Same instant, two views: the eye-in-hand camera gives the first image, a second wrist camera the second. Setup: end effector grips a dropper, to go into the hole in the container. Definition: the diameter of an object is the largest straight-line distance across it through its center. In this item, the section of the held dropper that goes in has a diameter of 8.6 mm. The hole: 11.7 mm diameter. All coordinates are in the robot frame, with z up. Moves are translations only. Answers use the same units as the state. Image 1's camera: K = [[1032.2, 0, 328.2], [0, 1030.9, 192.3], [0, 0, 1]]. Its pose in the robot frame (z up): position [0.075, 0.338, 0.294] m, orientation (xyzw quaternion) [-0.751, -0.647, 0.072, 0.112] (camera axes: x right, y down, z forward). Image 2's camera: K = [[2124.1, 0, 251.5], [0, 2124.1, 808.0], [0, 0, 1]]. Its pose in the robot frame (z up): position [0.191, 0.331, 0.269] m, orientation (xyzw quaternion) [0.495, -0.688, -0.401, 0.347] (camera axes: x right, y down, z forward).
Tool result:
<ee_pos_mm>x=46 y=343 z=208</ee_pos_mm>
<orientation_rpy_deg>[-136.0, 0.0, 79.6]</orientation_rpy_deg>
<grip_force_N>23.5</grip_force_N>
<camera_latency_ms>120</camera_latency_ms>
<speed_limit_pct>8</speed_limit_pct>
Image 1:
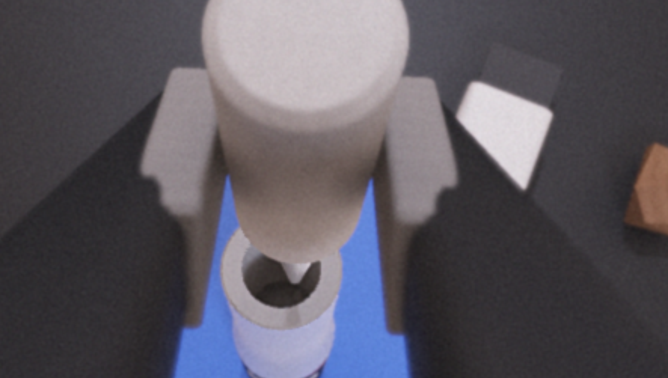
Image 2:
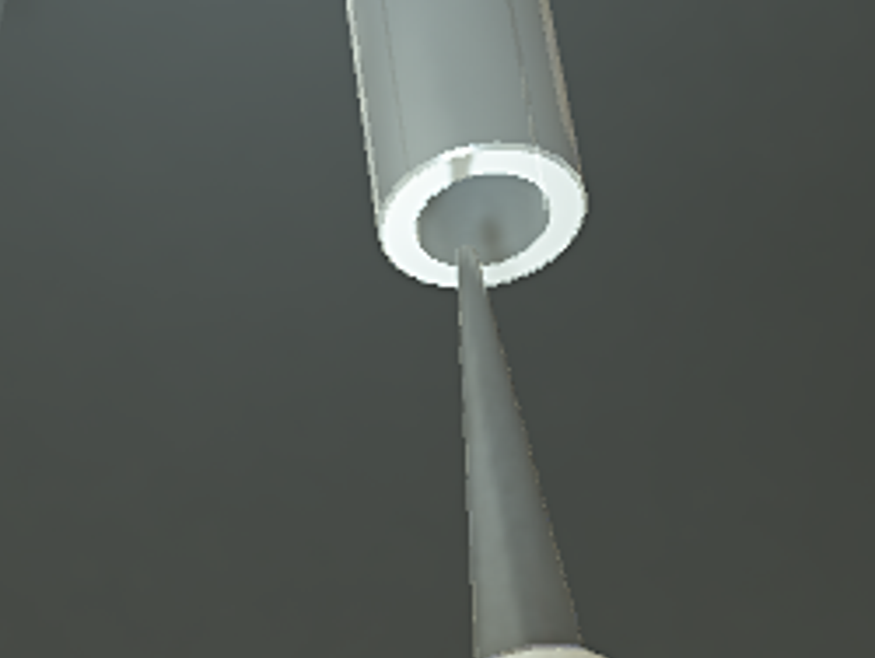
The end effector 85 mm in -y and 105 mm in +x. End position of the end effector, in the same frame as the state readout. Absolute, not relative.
x=151 y=258 z=208

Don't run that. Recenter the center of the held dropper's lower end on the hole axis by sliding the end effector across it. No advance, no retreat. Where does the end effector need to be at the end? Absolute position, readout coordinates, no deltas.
x=44 y=341 z=208
